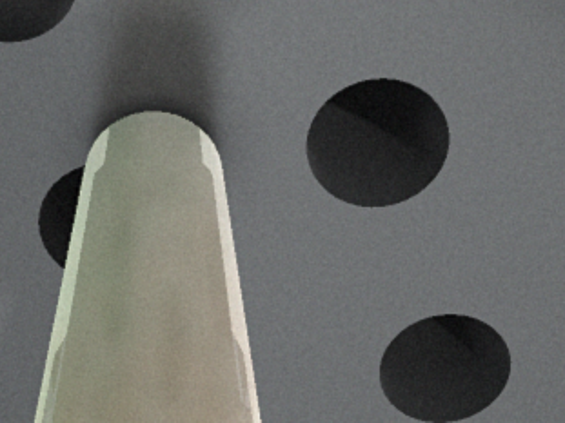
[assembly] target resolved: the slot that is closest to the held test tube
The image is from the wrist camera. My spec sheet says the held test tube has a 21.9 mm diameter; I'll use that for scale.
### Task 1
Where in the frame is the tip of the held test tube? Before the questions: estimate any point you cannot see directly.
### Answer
(153, 173)

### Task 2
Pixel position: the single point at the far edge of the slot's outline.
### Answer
(103, 283)

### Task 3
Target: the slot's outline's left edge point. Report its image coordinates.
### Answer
(38, 219)

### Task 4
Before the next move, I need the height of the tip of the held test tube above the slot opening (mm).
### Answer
2

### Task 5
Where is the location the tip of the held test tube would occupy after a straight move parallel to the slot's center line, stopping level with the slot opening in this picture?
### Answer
(153, 166)

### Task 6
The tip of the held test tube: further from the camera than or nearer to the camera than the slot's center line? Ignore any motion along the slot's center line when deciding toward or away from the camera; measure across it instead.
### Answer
Nearer

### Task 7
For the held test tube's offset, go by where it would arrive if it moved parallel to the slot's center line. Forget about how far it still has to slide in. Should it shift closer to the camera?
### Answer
No

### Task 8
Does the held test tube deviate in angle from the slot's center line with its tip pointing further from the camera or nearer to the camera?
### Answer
Further

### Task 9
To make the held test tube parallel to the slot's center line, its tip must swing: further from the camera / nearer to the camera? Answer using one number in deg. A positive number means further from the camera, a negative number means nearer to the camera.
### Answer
-4
